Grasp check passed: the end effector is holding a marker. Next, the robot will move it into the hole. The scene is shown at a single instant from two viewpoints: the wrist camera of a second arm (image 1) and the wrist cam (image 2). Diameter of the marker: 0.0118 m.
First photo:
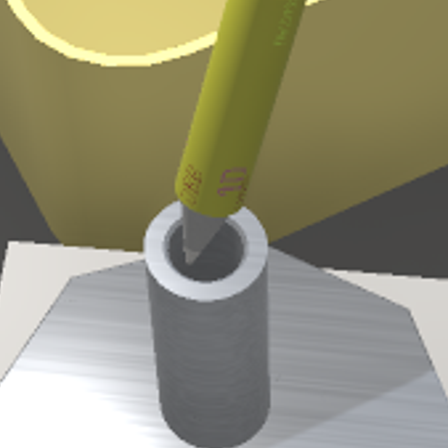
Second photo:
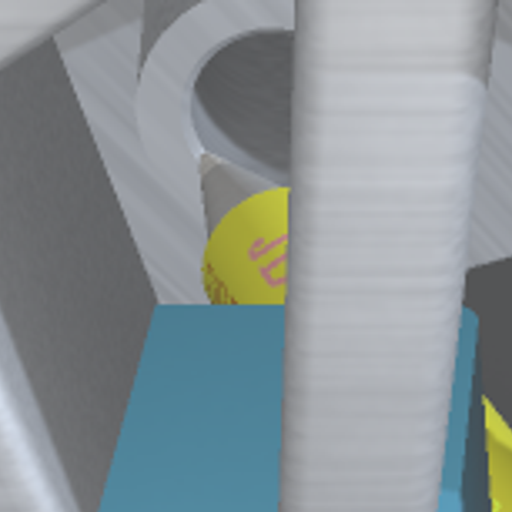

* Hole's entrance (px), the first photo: (205, 246)
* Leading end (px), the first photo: (189, 261)
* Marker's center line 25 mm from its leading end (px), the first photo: (221, 151)
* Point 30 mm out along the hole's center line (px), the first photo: (199, 144)
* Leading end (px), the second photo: (205, 159)
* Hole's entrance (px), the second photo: (276, 116)
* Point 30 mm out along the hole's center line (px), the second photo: (276, 329)
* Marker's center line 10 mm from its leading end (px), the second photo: (251, 221)
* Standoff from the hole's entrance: 3.4 mm
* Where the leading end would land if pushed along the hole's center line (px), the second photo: (206, 137)
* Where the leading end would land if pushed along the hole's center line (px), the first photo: (189, 272)
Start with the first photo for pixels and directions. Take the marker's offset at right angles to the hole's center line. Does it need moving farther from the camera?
Yes.
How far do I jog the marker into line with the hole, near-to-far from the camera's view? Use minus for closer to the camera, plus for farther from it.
+5.0 mm
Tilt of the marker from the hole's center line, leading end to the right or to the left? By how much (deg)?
15 deg left
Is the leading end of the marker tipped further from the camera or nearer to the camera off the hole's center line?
Nearer
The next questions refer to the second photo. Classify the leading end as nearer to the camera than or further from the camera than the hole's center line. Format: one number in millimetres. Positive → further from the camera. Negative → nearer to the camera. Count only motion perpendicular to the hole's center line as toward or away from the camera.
2.2
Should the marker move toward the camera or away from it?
toward
